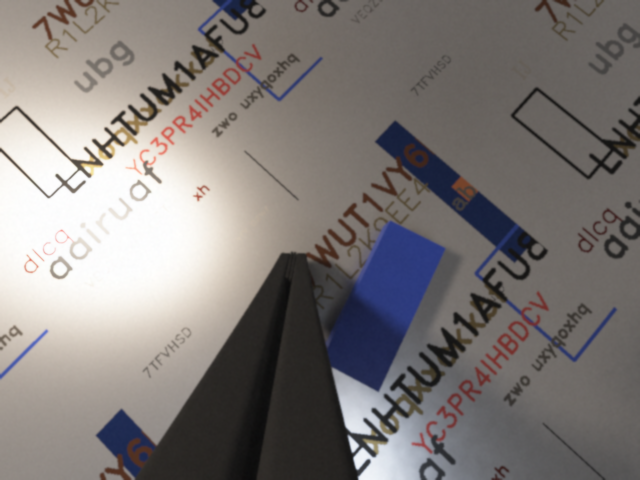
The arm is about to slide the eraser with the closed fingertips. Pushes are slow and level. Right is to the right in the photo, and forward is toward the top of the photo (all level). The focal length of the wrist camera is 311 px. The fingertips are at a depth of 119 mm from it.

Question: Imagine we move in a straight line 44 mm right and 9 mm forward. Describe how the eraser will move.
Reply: It slides, and turns clockwise by about 30° (seen from above).

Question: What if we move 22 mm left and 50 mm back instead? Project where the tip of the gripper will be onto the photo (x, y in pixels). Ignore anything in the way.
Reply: (232, 408)

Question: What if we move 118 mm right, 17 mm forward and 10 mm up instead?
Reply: (621, 219)
